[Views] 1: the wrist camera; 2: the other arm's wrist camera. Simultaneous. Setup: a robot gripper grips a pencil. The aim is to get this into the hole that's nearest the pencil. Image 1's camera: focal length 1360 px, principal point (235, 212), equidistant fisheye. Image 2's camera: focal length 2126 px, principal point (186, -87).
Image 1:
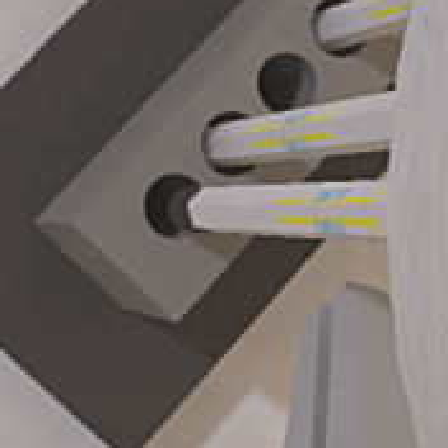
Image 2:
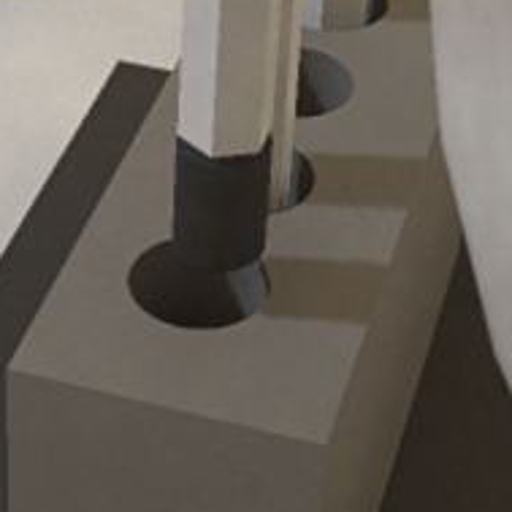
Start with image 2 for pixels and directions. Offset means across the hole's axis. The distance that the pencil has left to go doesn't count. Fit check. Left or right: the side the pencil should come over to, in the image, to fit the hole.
Left
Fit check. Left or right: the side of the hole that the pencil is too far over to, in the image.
Right
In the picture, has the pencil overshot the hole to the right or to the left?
It has overshot to the right.
